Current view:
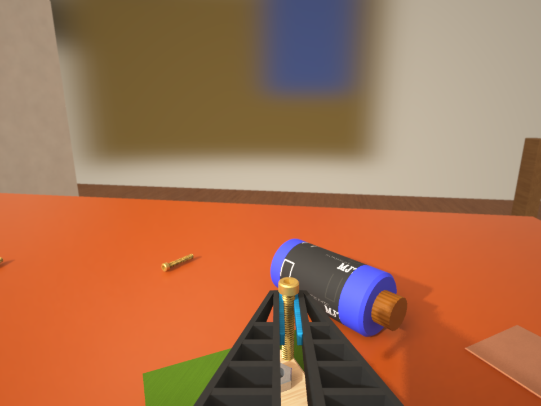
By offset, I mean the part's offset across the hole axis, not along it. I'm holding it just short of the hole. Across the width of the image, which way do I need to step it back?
To the left.

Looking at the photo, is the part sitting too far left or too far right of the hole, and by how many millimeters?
Too far right, 4 mm

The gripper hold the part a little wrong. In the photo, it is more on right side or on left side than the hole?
Right side
